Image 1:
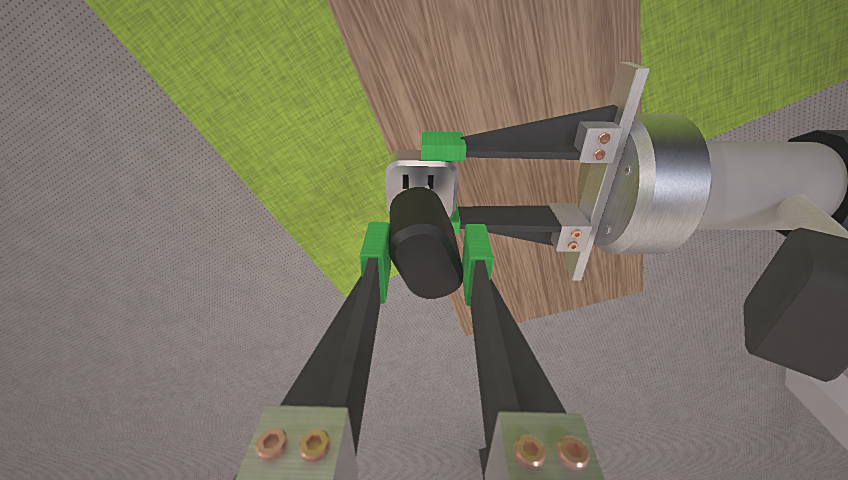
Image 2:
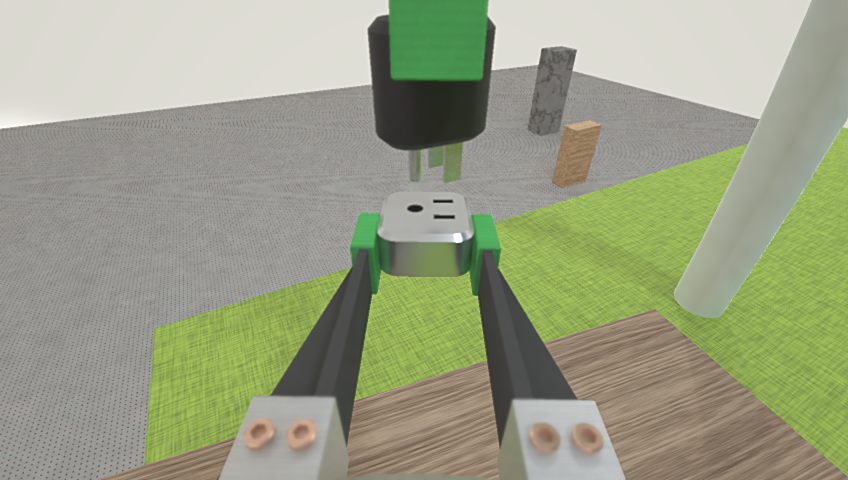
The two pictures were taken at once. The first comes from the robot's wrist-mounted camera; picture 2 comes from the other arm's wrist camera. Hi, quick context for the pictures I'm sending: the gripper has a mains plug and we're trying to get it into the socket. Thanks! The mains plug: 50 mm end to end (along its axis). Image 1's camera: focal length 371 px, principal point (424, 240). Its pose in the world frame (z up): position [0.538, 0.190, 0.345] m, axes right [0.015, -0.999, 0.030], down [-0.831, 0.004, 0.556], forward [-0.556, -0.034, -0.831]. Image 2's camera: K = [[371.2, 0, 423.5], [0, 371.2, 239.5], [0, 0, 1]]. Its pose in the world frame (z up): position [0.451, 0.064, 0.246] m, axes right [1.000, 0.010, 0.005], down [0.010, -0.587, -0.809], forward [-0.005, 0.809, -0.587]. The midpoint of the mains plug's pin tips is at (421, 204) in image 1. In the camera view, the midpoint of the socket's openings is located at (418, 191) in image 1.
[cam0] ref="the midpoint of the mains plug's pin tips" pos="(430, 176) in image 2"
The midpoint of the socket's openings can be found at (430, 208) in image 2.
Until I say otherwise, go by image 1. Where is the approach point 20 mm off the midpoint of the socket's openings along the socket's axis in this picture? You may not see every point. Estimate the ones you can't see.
(416, 210)
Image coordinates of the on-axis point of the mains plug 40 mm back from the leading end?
(426, 252)
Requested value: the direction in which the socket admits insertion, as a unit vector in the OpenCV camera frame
[0.02, -0.55, 0.83]
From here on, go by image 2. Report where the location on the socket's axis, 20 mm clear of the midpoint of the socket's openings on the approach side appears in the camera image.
(431, 158)
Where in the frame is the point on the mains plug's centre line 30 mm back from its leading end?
(431, 89)
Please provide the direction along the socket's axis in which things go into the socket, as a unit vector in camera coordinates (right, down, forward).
[-0.01, 0.84, 0.55]
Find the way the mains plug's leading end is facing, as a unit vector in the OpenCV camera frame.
[0.00, 0.79, 0.61]
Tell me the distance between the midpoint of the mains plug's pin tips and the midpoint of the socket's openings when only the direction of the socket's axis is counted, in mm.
14 mm
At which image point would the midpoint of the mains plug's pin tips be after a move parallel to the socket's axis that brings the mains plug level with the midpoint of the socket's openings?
(430, 210)
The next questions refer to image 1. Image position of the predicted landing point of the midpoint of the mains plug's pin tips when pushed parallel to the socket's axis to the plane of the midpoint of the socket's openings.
(421, 191)
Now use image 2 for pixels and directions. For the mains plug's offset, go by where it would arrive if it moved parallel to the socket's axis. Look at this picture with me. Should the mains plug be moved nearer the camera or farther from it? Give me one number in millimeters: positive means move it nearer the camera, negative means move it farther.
-2 mm
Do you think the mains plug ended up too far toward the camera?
Yes
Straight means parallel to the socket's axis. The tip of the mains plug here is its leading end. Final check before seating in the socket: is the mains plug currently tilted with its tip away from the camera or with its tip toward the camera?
It is tilted with its tip 4.6° away from the camera.
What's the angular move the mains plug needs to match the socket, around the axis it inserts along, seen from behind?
23.8 degrees clockwise
